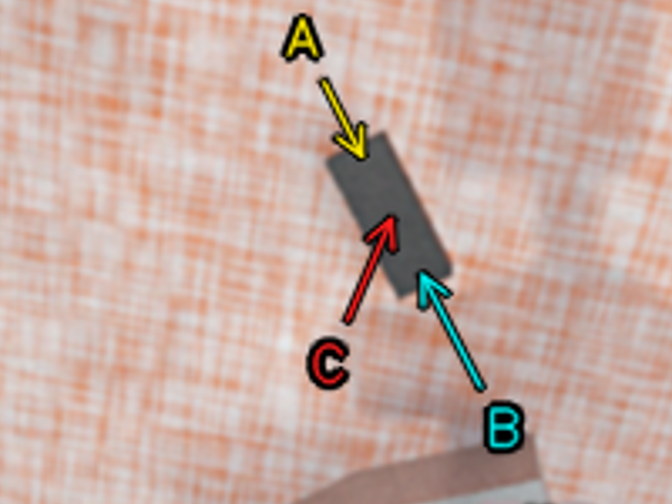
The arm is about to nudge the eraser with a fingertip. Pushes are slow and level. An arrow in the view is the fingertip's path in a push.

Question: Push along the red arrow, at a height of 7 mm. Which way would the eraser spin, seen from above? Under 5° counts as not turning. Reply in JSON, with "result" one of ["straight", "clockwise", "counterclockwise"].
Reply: {"result": "counterclockwise"}
